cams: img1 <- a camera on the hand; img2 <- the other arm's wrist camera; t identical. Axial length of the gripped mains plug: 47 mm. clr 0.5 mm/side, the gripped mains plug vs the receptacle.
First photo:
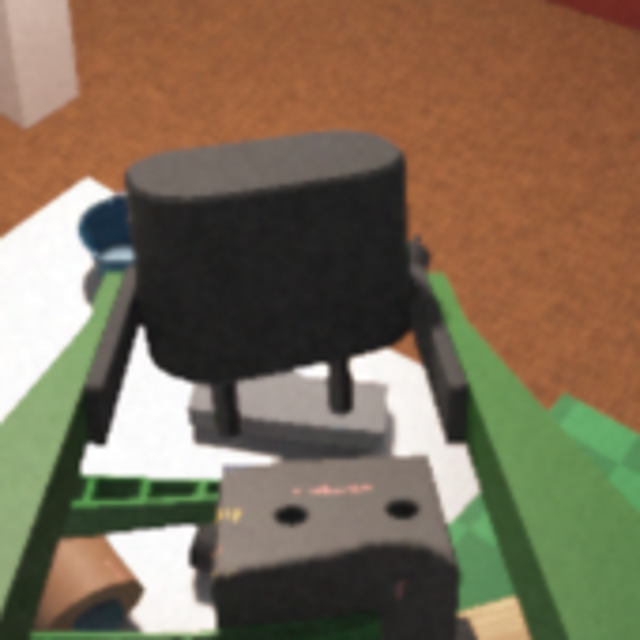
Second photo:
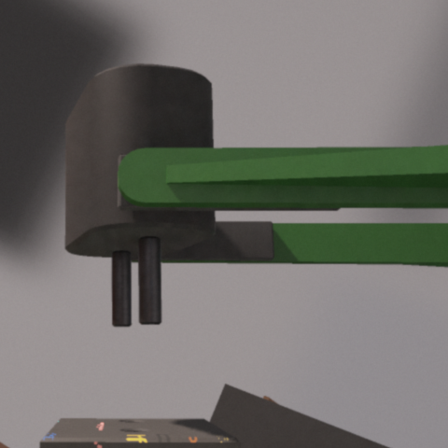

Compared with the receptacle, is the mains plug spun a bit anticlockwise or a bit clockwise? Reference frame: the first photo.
anticlockwise

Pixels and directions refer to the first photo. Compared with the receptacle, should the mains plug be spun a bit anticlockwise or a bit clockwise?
clockwise

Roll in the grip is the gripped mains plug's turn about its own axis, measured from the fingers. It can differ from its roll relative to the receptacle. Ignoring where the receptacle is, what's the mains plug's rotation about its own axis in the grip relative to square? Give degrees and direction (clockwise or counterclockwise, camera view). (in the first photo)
15° counterclockwise

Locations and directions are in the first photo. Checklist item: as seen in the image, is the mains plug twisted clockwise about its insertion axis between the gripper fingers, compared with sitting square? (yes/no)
No

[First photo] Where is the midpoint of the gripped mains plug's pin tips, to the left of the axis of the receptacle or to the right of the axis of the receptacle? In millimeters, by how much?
Left, 9.7 mm

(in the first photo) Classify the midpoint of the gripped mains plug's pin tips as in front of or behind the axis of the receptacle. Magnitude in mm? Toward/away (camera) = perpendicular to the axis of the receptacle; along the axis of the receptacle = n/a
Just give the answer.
In front, 0.4 mm

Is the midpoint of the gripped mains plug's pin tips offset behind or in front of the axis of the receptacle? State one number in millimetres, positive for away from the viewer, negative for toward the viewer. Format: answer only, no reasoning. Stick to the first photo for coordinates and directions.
-0.4

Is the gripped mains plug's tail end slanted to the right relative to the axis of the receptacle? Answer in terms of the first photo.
No
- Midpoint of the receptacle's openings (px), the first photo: [347, 512]
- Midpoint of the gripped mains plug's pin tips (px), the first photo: [286, 422]
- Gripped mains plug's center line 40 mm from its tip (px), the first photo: [267, 201]
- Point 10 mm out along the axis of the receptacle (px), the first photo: [346, 469]
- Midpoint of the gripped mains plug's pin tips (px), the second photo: [135, 325]
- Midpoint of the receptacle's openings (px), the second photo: [133, 425]
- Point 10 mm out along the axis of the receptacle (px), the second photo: [133, 377]
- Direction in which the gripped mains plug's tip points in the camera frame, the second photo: [0.00, 0.99, -0.12]
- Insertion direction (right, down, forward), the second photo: [0.00, 0.99, -0.15]
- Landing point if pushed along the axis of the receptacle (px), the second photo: [135, 430]
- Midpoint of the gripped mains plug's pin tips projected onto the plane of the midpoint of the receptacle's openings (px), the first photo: [290, 515]

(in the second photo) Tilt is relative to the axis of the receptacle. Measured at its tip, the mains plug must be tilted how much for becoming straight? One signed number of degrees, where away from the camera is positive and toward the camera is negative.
-2°
